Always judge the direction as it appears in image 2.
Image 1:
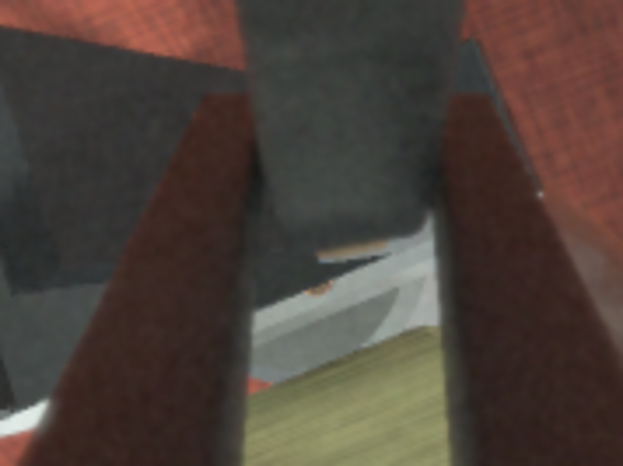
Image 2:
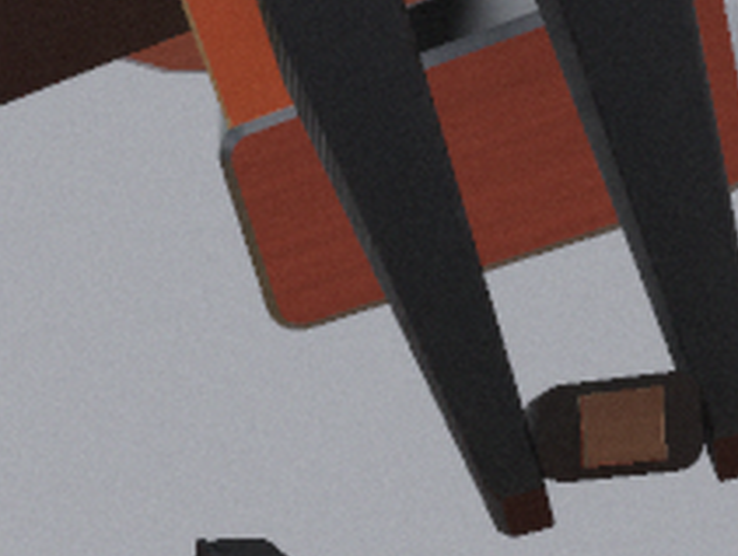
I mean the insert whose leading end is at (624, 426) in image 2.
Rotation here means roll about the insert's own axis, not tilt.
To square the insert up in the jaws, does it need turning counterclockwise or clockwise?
Counterclockwise
